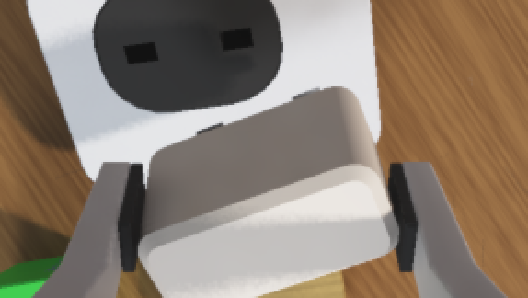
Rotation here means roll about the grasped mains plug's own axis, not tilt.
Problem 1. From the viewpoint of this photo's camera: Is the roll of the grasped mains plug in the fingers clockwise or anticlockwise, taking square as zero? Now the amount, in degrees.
Anticlockwise, 22 degrees
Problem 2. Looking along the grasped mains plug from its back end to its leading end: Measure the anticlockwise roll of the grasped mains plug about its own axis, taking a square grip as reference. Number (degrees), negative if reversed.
22
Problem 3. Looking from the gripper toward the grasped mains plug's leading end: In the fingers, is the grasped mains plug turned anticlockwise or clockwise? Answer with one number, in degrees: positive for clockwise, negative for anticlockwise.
-22
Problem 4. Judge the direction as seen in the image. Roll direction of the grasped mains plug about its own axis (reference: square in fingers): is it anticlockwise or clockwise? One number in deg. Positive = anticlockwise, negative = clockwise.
22
